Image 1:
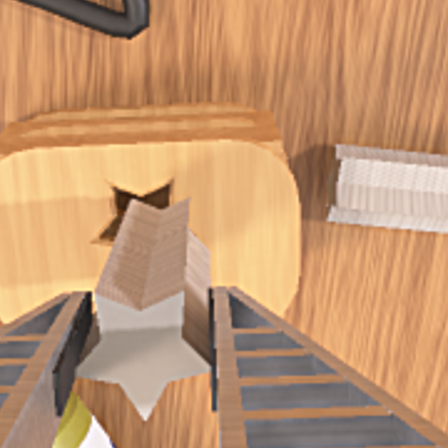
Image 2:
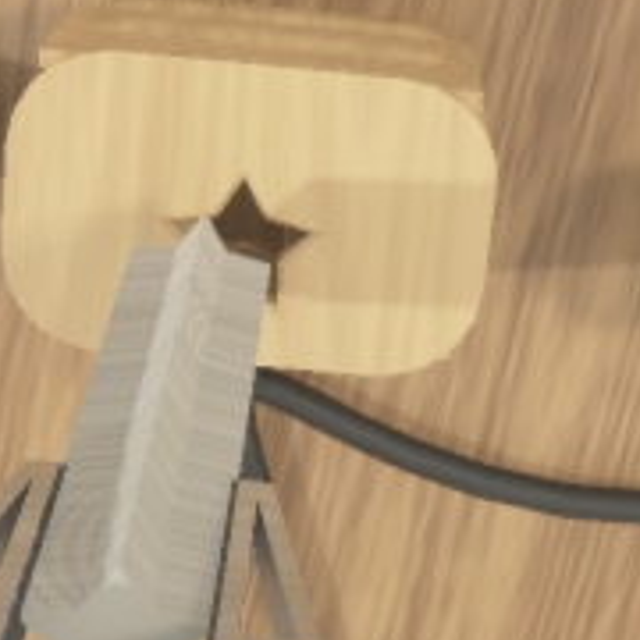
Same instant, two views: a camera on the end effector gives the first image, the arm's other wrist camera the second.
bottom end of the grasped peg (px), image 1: (162, 236)
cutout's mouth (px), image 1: (143, 223)
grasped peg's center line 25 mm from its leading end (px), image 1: (157, 265)
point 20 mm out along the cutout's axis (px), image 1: (138, 256)
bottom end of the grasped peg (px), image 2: (199, 276)
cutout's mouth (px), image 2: (238, 250)
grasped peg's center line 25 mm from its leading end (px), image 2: (176, 374)
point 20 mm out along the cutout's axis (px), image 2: (226, 303)
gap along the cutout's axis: 10.2 mm
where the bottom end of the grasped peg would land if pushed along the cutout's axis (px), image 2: (207, 250)
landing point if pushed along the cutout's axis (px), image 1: (163, 220)
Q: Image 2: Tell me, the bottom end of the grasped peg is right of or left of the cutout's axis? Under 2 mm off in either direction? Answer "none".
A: left
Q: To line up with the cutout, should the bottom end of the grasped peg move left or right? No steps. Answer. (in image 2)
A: right
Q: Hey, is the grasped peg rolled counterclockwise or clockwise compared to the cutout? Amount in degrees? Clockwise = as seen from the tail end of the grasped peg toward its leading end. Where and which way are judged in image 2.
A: 1 degree clockwise
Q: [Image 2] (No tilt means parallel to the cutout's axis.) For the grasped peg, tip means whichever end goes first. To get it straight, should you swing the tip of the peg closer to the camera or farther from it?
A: farther
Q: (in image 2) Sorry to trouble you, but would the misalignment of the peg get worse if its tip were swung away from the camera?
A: No
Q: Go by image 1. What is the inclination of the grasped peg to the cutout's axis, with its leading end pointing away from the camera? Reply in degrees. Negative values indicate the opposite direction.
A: +8
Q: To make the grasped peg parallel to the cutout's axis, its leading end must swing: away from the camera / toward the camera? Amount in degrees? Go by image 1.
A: 8 degrees toward
